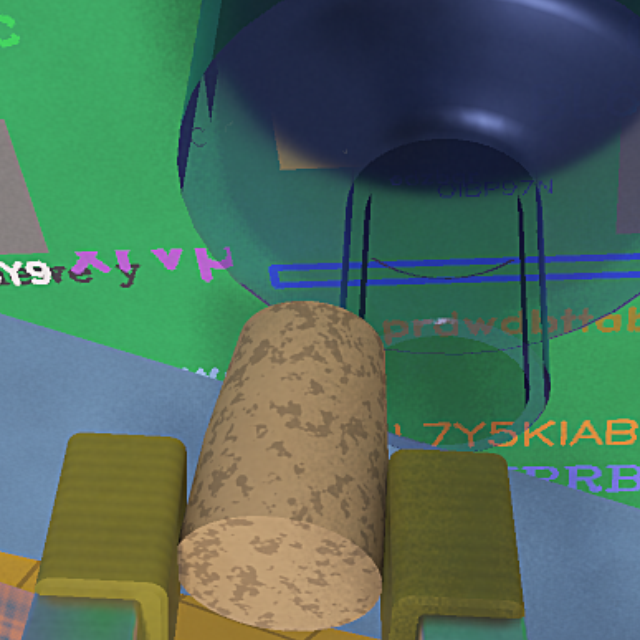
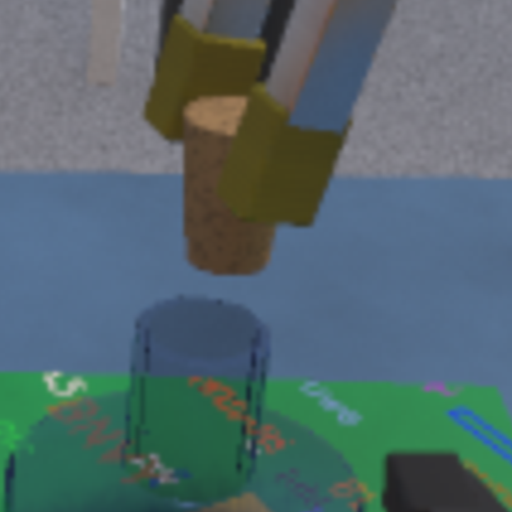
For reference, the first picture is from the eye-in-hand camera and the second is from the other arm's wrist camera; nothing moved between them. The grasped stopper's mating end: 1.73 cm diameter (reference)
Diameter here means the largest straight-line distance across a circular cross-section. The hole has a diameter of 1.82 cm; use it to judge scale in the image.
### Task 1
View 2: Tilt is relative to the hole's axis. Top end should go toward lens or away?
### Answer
toward
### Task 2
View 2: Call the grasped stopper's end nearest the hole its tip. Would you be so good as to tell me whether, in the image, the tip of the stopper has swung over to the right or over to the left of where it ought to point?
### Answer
It has swung 2° over to the right.
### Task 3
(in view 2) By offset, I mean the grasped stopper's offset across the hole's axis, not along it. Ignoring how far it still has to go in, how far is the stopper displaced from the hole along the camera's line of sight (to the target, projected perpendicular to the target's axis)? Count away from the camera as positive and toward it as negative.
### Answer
+17 mm
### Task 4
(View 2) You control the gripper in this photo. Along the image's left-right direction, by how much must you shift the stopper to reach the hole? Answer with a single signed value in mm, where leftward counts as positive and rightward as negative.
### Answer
+2 mm
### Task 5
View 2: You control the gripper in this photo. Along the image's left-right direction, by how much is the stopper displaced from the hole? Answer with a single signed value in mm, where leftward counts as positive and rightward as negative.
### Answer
-2 mm
